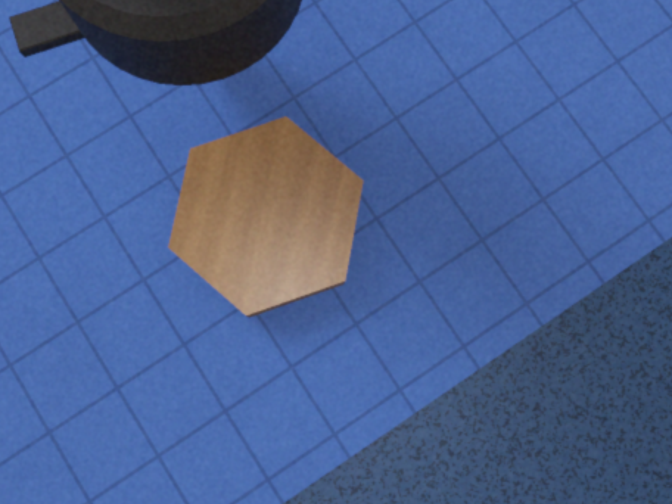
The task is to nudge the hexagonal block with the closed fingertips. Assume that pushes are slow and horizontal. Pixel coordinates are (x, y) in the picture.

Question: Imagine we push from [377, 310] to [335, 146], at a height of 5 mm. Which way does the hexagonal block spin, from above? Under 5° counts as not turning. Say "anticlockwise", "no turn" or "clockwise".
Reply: anticlockwise

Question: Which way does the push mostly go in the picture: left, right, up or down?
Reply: up
